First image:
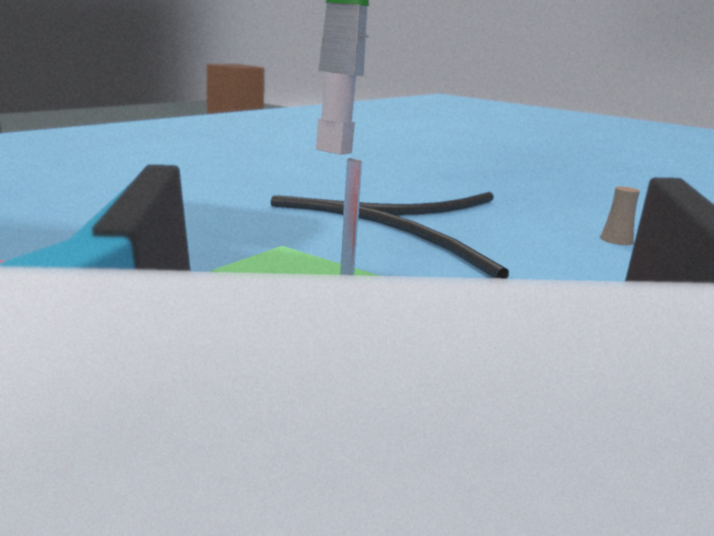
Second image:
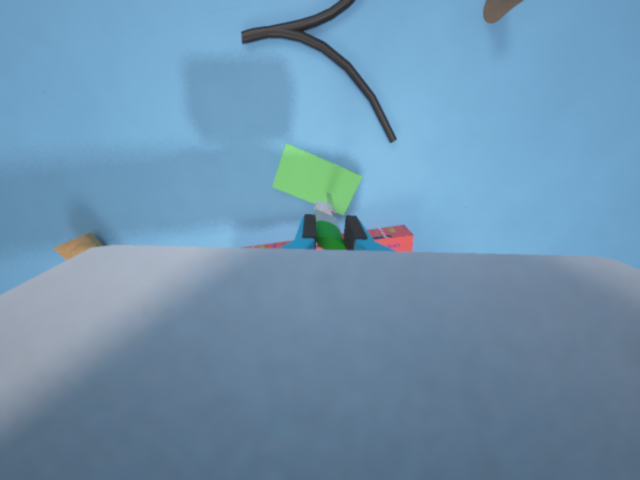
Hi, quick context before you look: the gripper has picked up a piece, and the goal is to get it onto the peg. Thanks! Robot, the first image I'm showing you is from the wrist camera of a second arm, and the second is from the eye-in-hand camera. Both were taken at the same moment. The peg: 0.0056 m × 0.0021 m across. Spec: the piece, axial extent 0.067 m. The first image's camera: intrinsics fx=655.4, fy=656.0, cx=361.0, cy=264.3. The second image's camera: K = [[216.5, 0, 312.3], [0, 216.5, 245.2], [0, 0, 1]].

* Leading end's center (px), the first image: (333, 151)
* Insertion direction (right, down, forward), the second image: [0.00, -0.47, 0.88]
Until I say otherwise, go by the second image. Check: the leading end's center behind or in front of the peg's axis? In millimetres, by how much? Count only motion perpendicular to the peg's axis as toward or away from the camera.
In front, 4.9 mm
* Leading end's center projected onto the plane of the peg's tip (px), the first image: (333, 154)
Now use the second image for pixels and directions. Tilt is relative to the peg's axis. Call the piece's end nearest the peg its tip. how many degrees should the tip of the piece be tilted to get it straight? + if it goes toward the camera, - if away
+2°
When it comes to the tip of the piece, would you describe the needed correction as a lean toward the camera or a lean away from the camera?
Toward
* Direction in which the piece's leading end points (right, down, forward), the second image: [-0.02, -0.43, 0.90]
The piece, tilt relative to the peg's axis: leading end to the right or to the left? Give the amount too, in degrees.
Left, 2°
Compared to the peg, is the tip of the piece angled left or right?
Left.
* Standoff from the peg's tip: 1.1 mm
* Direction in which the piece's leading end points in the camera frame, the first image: [-0.10, 0.95, 0.31]
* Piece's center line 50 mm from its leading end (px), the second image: (328, 231)
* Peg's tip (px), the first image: (354, 159)
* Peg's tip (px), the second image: (332, 210)
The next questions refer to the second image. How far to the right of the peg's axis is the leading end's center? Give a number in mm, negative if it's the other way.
-7.0
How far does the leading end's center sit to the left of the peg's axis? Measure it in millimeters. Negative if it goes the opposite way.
+7.0
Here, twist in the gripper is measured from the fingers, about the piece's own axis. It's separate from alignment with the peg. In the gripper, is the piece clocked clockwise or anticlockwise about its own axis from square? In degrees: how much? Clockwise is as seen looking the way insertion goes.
Clockwise, 22°
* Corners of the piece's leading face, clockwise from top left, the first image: (314, 149), (327, 148), (352, 153), (340, 155)
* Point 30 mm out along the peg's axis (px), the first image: (360, 62)
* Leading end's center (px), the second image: (322, 206)
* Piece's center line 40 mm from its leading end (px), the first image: (345, 23)
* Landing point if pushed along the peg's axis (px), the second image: (322, 206)
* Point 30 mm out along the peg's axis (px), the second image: (336, 225)
